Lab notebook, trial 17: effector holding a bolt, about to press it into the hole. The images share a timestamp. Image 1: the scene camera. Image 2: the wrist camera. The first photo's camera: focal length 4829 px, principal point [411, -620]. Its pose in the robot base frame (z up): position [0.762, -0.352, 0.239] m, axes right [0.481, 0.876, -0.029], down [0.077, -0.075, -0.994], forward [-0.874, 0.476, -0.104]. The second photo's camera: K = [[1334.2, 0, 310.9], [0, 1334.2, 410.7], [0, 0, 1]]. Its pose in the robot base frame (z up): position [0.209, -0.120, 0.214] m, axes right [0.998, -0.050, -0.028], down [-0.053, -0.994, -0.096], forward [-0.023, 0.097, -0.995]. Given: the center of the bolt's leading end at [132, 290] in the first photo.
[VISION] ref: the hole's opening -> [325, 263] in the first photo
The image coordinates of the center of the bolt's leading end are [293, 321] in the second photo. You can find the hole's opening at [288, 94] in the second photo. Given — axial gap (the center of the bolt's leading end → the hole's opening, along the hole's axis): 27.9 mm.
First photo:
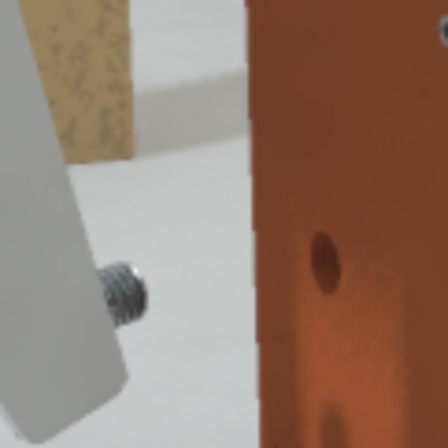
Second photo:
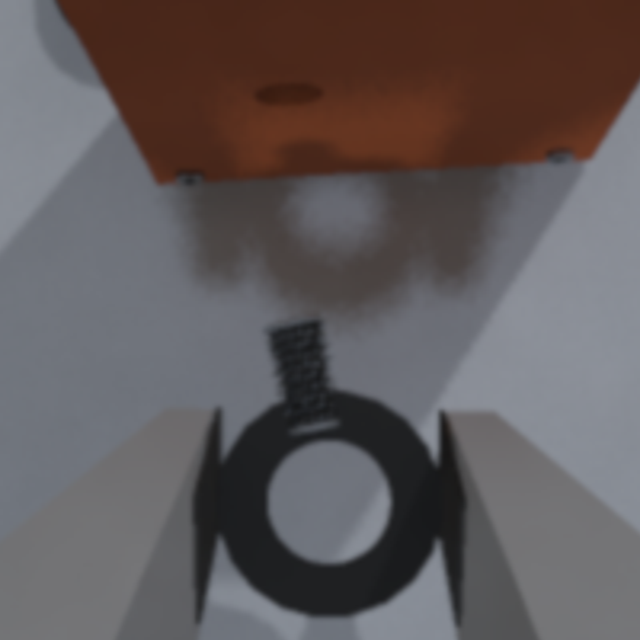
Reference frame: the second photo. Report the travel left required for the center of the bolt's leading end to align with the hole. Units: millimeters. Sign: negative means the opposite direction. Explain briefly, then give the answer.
Tip at [293, 321], hole at [288, 94]
Gap along the axis ≈ 27.9 mm
Pushed straight in, it lands at [281, 92]
Its miss has a component of 6.9 px left
Scale that way ≈ 8.26 px/mm
Offset = 6.9 / 8.26 = 0.8 mm
Answer: -0.8
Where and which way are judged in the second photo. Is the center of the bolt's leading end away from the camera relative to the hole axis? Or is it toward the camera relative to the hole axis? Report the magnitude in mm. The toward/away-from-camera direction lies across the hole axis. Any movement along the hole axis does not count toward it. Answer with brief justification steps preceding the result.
The second photo: tip at [293, 321], hole at [288, 94]
The first photo: tip at [132, 290], hole at [325, 263]
Let g be the gap along the axis, d the offset away from the second photo's camera, and s the offset to the right in the second photo
s ≈ -0.8 mm
In the second photo it looks 26.1 mm out along the axis: 0.95 g + 0.32 d = 26.1
In the first photo it looks -1.1 mm across the axis (down is positive): 0.94 d + 0.34 s = -1.1
Solving: g = 27.8 mm, d = -0.9 mm
Answer: toward, 0.9 mm
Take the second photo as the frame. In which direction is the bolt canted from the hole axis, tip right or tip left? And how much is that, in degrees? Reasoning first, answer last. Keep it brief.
Tip at [293, 321]
30 mm back along its center line: [342, 569]
If it were straight, that would be at [305, 575]
The difference has a component of 37.2 px right
At about 8.52 px/mm, that's 37.2 / 8.52 = 4.4 mm
Its tail end leans asin(4.4 / 30) = 8° that way, so its tip points left
Answer: left, 8°
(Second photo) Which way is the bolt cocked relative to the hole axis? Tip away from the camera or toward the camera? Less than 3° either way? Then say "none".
toward
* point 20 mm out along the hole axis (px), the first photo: [190, 288]
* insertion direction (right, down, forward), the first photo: [0.88, -0.08, 0.48]
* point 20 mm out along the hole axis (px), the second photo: [297, 256]
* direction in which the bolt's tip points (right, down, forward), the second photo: [-0.19, -0.98, 0.02]
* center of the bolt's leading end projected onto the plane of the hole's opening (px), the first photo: [322, 255]
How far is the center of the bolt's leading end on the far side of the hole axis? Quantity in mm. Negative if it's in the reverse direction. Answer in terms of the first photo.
0.5
